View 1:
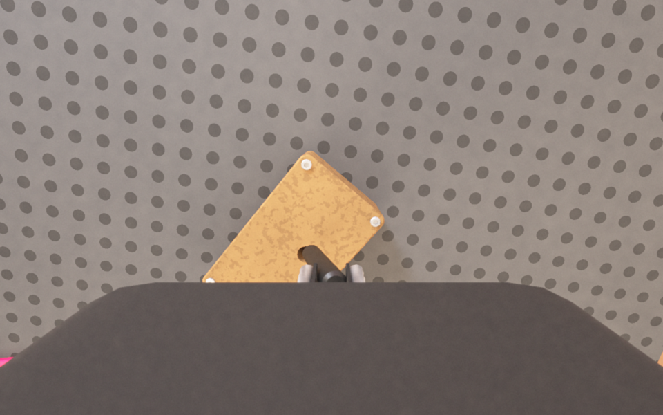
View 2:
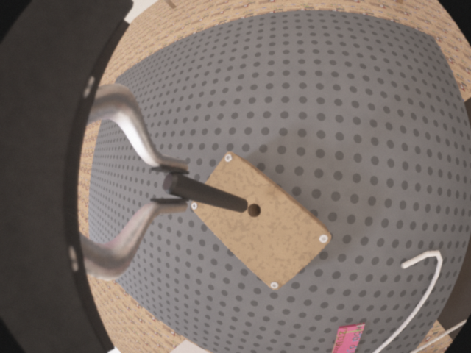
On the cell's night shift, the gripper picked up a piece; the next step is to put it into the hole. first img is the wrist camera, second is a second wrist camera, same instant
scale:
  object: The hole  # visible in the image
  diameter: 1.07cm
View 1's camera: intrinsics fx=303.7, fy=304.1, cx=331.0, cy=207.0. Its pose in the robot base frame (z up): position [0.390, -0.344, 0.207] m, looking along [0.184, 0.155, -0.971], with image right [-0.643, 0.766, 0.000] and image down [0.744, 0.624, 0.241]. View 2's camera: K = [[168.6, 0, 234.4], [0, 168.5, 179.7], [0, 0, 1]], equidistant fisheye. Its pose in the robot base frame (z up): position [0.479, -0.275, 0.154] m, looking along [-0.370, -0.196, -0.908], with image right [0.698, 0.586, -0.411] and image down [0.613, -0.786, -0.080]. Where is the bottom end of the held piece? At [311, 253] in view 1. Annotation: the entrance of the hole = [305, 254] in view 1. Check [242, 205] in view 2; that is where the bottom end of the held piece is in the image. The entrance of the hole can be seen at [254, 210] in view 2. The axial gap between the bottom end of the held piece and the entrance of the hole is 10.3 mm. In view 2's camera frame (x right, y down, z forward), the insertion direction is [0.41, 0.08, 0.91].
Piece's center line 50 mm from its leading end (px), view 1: [328, 276]
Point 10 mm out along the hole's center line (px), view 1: [304, 261]
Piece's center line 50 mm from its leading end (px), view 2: [188, 188]
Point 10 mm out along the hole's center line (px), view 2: [249, 211]
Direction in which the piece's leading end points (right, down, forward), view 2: [0.57, 0.28, 0.78]
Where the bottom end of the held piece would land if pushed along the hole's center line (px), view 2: [247, 205]
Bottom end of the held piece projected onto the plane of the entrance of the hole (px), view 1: [312, 246]

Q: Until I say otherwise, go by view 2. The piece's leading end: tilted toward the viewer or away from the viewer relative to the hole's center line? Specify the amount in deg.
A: Toward, 8°

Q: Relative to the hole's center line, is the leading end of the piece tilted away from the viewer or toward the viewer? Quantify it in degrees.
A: Toward, 8°

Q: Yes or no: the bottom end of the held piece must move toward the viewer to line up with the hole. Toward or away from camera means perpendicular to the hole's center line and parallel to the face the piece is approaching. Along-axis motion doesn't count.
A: Yes

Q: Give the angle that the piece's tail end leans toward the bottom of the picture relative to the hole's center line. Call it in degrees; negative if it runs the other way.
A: -14

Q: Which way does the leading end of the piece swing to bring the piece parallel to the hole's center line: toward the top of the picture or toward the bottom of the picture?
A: Up

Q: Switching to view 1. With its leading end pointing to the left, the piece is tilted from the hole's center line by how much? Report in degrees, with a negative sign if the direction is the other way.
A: 10

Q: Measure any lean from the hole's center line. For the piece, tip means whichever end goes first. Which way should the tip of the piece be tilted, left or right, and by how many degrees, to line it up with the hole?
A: Right, 10 degrees

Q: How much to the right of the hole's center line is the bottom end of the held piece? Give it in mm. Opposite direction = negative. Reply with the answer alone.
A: 3.0

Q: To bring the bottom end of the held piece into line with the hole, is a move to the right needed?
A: No
